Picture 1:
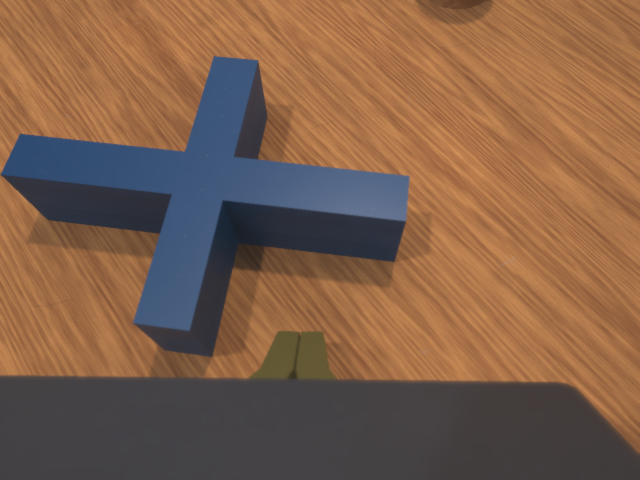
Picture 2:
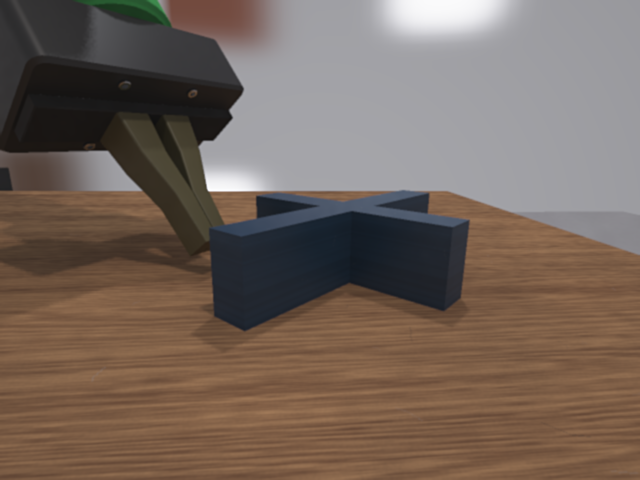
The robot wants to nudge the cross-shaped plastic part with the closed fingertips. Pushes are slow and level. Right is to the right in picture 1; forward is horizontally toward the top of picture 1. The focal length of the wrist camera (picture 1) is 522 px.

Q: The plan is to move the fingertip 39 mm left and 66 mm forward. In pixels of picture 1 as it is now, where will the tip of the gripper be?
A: (196, 174)

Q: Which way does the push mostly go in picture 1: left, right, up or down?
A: up

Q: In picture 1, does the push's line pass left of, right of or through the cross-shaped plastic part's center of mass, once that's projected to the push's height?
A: Through it

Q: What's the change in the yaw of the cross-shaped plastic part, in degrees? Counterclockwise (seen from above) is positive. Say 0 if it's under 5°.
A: 0
